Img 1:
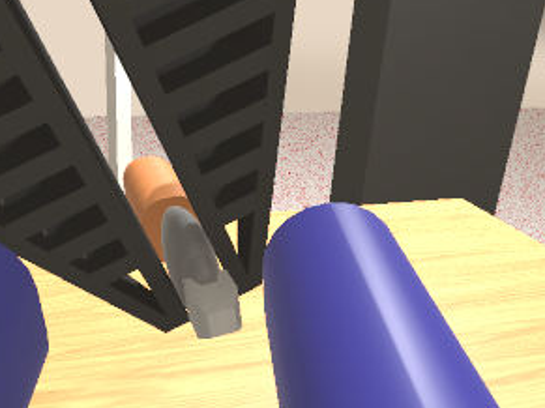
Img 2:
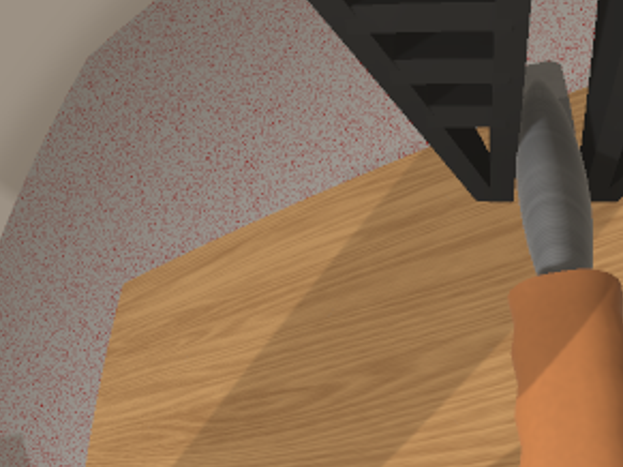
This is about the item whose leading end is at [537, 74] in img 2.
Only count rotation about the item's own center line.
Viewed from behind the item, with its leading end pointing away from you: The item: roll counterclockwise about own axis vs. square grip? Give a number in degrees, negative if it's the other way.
16

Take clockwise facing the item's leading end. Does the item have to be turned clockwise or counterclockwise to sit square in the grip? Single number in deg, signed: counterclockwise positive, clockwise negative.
16

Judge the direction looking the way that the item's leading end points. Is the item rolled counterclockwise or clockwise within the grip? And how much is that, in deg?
Counterclockwise, 16°

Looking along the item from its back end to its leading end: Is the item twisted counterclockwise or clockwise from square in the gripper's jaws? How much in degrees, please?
Counterclockwise, 16°
